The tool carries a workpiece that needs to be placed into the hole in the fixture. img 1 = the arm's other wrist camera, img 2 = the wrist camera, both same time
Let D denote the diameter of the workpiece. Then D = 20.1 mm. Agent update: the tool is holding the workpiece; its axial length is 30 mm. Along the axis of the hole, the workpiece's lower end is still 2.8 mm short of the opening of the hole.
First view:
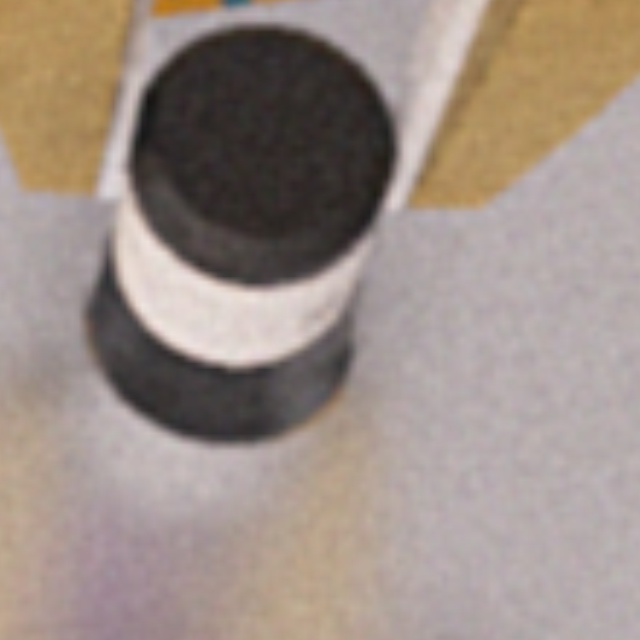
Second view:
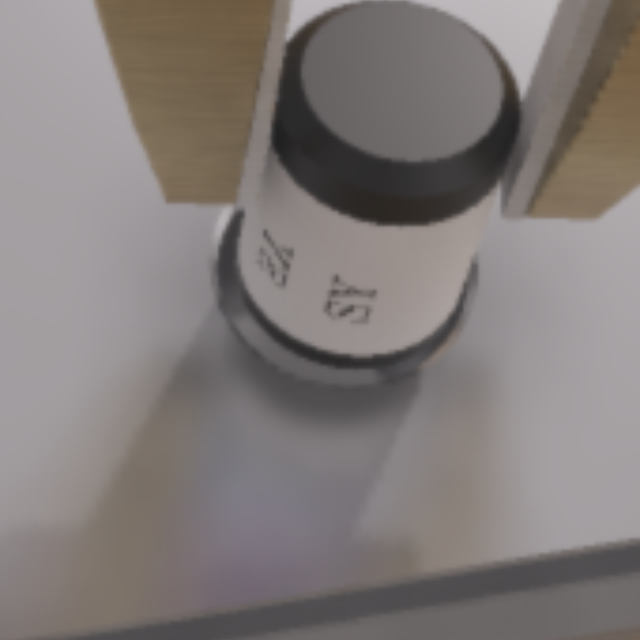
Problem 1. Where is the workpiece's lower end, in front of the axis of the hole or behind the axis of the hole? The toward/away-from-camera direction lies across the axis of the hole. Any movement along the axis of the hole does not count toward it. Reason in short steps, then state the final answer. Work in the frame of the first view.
The first view: leading end at (232,264), hole at (224,314)
The second view: leading end at (343,286), hole at (343,265)
Let g be the gap along the axis, d the offset away from the first view's camera, and s the offset to the right in the first view
s ≈ -0.5 mm
In the first view it looks 4.3 mm out along the axis: 0.44 g + 0.9 d = 4.3
In the second view it looks -1.8 mm out along the axis: 0.45 g - 0.89 d + 0.02 s = -1.8
Solving: g = 2.8 mm, d = 3.4 mm
So: behind
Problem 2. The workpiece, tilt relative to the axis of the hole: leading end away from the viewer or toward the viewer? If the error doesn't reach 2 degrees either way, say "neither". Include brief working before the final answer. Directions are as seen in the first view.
If it were straight, the workpiece would be seen about 27° from end-on
It's seen about 19° from end-on
Its top leans 27 - 19 = 8° toward the viewer, so its leading end points away from the viewer
So: away
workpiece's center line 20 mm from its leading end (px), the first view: (253,183)
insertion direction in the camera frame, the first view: [-0.02, 0.41, 0.91]
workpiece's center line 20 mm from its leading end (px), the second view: (380,154)
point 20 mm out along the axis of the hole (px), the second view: (370,161)
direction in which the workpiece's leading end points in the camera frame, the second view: [-0.07, 0.53, 0.84]
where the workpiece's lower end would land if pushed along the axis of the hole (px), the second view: (339,299)
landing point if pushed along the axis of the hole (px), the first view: (228,278)
